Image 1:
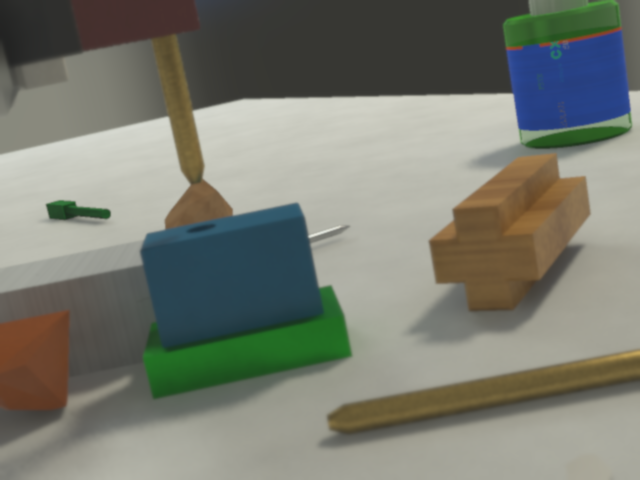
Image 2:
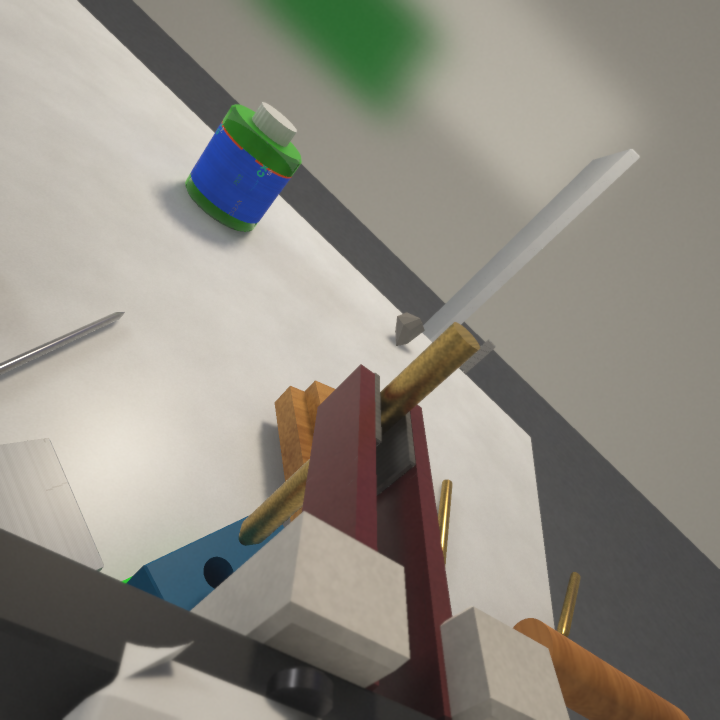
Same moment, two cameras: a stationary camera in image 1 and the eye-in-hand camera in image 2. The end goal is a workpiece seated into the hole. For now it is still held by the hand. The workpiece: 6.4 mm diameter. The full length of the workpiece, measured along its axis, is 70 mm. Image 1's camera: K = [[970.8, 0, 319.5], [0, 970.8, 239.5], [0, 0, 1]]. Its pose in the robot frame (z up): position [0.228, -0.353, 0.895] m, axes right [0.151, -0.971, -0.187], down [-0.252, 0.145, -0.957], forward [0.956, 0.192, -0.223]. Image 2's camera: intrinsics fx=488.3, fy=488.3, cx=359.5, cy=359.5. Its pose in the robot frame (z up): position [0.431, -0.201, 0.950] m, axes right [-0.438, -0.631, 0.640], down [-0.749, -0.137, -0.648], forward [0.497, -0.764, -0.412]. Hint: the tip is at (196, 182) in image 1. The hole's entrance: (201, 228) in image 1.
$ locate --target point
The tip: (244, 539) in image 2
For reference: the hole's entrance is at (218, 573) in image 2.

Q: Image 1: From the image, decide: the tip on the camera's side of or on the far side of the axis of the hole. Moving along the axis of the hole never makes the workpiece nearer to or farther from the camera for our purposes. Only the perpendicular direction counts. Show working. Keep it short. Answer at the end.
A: Image 1: tip at (196, 182), hole at (201, 228)
Image 2: tip at (244, 539), hole at (218, 573)
Let g be the gap along the axis, d the offset away from image 1's camera, and s the offset to the right in image 1
s ≈ 1.3 mm
In image 1 it looks 11.8 mm out along the axis: 0.98 g + 0.19 d = 11.8
In image 2 it looks -1.9 mm across the axis (down is positive): -0.99 d + 0.12 s = -1.9
Solving: g = 11.6 mm, d = 2.1 mm
So: Far side
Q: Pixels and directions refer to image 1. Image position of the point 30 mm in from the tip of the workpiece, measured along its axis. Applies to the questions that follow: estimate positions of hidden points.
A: (170, 67)
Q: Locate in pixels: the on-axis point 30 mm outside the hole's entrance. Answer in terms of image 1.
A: (175, 114)
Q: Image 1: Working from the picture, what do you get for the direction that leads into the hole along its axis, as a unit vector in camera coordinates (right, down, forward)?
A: [0.19, 0.96, 0.22]
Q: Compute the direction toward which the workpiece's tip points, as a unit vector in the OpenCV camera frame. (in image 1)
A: [0.19, 0.96, 0.22]
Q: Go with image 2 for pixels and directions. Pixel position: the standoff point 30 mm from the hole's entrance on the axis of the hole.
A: (292, 506)
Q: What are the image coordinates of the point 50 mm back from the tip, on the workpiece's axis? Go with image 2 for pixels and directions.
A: (387, 407)
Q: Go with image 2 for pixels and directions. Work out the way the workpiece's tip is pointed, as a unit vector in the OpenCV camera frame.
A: [-0.64, 0.65, 0.41]
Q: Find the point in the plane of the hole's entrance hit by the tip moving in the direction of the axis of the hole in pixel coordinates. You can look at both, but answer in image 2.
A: (218, 563)
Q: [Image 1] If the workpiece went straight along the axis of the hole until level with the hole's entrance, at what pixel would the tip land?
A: (205, 226)
